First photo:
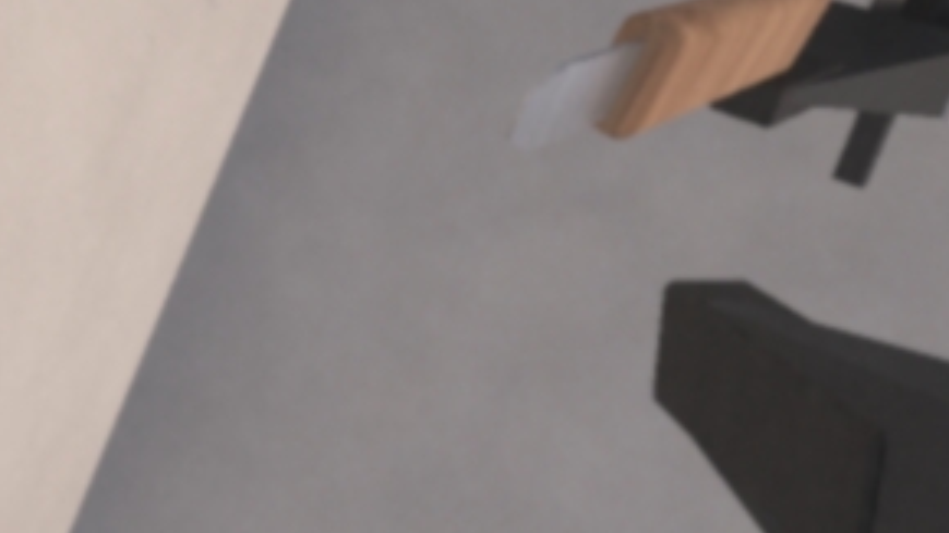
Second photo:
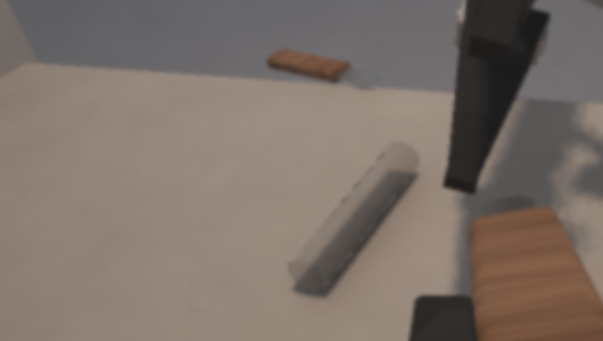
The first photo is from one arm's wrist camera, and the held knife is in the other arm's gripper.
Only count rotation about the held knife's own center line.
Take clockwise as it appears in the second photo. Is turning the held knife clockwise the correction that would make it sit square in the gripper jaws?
Yes

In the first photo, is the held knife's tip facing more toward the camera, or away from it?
Toward

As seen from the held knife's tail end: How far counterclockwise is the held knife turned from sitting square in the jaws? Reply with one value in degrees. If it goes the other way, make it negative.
11

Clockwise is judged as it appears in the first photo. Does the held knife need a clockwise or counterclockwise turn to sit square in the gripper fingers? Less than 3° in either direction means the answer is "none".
Counterclockwise

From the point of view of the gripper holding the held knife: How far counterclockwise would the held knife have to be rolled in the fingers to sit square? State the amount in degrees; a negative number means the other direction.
-11

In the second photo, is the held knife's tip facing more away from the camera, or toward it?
Away
